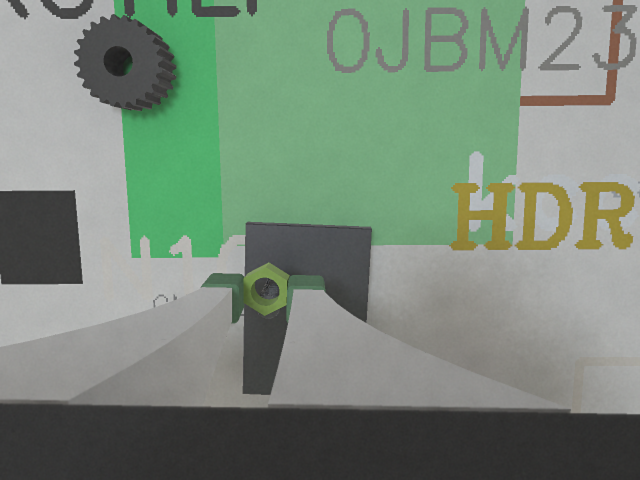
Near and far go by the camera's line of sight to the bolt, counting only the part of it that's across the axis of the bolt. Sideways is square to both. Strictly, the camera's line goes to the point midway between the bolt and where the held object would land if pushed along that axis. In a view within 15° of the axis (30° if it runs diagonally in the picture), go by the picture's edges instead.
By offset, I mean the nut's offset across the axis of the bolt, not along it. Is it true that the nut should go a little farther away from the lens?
Yes
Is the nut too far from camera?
No
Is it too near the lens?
Yes
